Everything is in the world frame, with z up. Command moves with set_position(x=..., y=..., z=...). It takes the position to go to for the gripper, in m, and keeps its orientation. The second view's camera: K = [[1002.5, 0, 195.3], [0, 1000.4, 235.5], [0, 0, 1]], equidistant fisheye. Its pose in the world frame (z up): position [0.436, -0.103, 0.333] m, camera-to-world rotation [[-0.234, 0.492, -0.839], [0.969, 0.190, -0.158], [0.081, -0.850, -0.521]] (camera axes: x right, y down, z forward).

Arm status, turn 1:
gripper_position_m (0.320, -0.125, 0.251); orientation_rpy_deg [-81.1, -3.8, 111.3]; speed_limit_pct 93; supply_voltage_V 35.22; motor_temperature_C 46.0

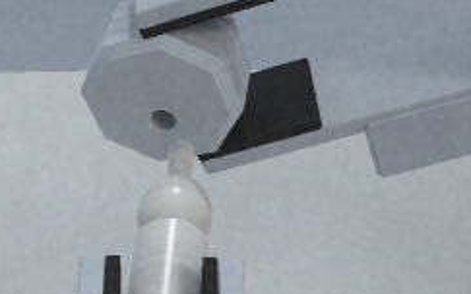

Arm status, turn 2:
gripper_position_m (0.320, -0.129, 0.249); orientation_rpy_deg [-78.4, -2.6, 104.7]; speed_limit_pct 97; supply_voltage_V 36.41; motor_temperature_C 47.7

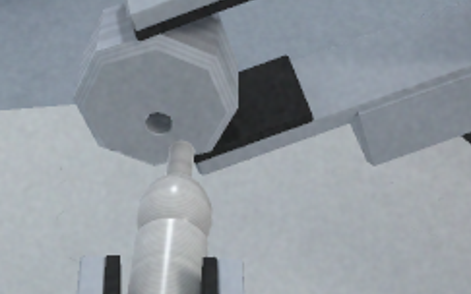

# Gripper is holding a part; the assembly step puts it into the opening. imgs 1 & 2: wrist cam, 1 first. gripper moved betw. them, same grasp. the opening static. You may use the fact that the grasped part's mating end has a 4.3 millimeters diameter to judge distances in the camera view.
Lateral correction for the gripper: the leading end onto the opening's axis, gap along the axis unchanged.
set_position(x=0.321, y=-0.133, z=0.250)
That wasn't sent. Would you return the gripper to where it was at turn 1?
set_position(x=0.320, y=-0.125, z=0.251)
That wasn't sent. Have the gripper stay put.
set_position(x=0.320, y=-0.129, z=0.249)
